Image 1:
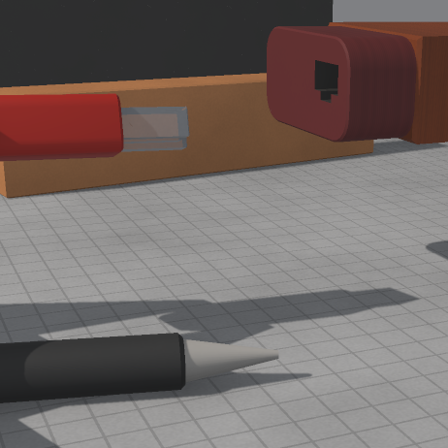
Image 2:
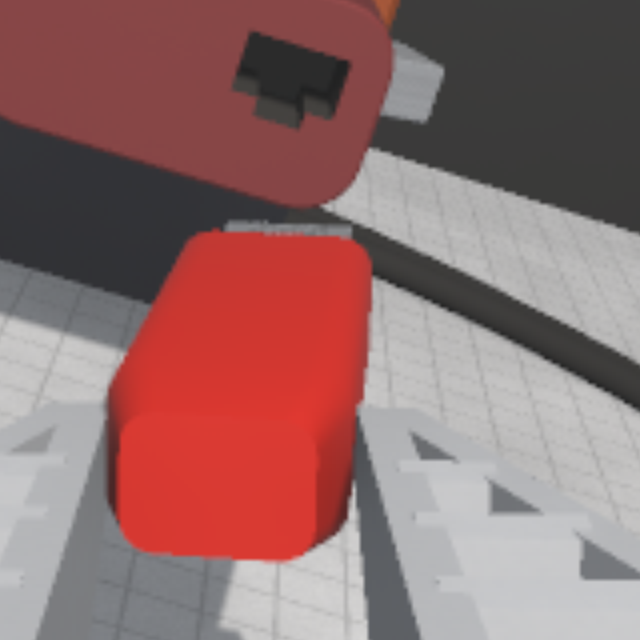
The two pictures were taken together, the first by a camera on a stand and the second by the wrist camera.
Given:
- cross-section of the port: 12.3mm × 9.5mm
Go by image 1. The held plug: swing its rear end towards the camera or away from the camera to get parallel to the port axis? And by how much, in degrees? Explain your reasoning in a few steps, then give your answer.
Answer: Tip at [183, 124]
30 mm back along its center line: [46, 127]
If it were straight, that would be at [49, 132]
The difference has a component of 3.3 px away from the camera
At about 0.98 px/mm, that's 3.3 / 0.98 = 3.4 mm
Its rear end leans asin(3.4 / 30) = 7° that way, so its tip points towards the camera
Final answer: towards, 7°
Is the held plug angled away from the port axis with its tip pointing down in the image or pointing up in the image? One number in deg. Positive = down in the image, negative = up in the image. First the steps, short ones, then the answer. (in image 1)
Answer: Tip at [183, 124]
30 mm back along its center line: [46, 127]
If it were straight, that would be at [49, 132]
The difference has a component of 4.2 px up in the image
At about 4.7 px/mm, that's 4.2 / 4.7 = 0.9 mm
Its rear end leans asin(0.9 / 30) = 2° that way, so its tip points down in the image
Final answer: 2
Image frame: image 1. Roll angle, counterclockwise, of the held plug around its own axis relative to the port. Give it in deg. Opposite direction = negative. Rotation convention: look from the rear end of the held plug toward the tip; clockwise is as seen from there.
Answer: 17
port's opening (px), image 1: [326, 77]
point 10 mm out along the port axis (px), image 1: [289, 78]
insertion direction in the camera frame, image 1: [0.87, -0.14, 0.48]
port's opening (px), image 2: [291, 75]
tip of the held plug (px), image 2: [289, 256]
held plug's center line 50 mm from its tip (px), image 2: [227, 453]
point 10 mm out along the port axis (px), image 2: [293, 95]
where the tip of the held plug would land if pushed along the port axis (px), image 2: [281, 154]
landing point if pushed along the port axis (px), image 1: [328, 116]
